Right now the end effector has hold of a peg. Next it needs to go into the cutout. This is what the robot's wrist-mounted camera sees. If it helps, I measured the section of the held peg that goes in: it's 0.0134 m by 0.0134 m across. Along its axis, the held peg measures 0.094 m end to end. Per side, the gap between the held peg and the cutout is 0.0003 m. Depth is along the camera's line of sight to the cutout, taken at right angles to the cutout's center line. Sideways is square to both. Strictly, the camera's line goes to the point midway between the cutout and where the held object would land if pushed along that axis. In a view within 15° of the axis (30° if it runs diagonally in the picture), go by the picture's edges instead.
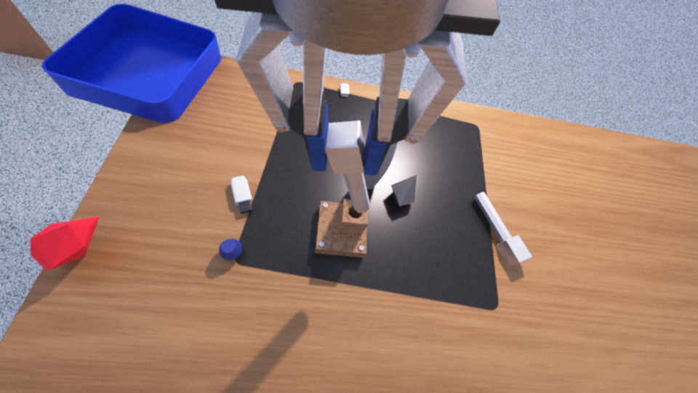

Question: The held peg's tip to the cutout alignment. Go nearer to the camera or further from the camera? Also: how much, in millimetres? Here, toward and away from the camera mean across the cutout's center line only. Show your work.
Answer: Tip at (362, 206), cutout at (355, 211)
Gap along the axis ≈ 31.8 mm
Pushed straight in, it lands at (355, 220)
Its miss has a component of 8.1 px nearer to the camera
Scale that way ≈ 0.91 px/mm
Offset = 8.1 / 0.91 = 8.9 mm
Answer: Further, 8.9 mm

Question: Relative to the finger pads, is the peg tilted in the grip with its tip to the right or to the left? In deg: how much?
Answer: Right, 13°

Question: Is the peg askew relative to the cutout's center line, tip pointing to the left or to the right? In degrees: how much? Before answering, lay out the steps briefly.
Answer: Tip at (362, 206)
50 mm back along its center line: (353, 174)
If it were straight, that would be at (376, 176)
The difference has a component of 21.8 px to the left
At about 1.38 px/mm, that's 21.8 / 1.38 = 15.8 mm
Its tail end leans asin(15.8 / 50) = 18° that way, so its tip points to the right
Answer: Right, 18°

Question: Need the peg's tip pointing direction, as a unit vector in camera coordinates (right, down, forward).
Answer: [0.16, 0.49, 0.86]

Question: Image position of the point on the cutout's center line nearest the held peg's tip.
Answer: (362, 196)
